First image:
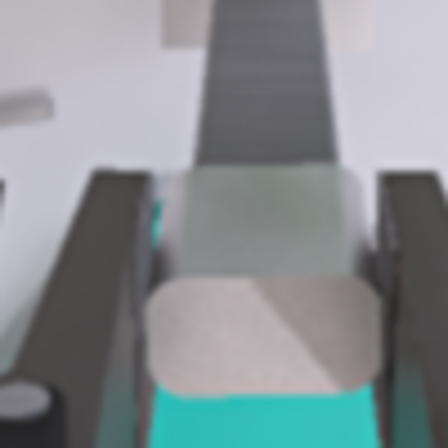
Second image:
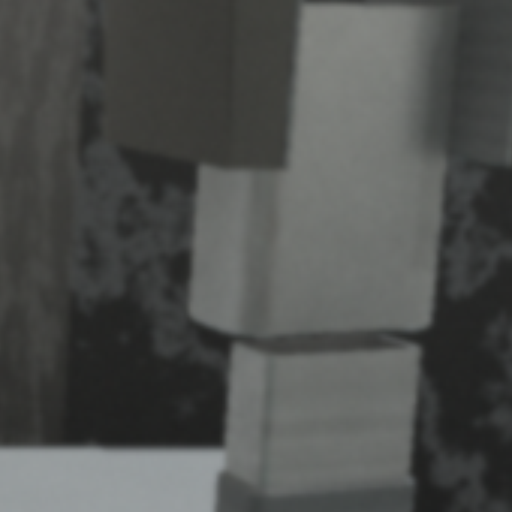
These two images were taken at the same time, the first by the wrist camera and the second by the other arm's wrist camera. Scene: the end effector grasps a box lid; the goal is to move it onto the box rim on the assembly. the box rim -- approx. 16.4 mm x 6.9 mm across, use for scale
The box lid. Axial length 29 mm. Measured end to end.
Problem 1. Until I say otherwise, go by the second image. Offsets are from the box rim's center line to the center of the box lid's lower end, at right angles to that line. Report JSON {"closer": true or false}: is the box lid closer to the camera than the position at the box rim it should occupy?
{"closer": false}

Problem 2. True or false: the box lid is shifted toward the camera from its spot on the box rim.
False

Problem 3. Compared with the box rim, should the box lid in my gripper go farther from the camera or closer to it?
It should go closer to the camera.

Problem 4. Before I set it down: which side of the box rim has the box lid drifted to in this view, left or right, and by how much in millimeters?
Left, 1.8 millimeters

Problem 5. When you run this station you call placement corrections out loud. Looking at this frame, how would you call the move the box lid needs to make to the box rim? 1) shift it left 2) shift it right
2

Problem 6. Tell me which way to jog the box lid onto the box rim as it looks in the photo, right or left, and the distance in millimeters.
Right, 1.8 millimeters
